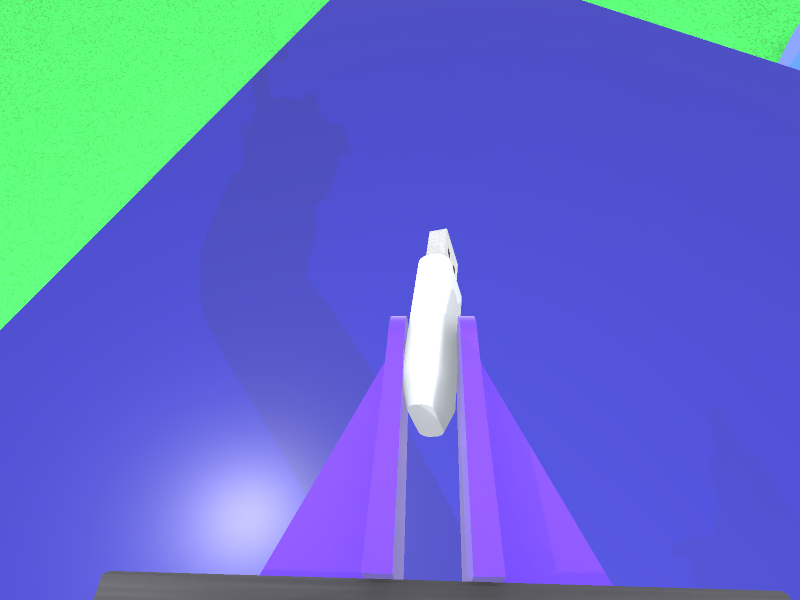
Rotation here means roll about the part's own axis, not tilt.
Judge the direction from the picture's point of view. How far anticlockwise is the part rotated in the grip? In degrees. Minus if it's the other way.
15
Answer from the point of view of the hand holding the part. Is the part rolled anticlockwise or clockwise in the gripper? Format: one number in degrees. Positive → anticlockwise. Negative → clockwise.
15
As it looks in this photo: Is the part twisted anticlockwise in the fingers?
yes
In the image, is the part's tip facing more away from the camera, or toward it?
away
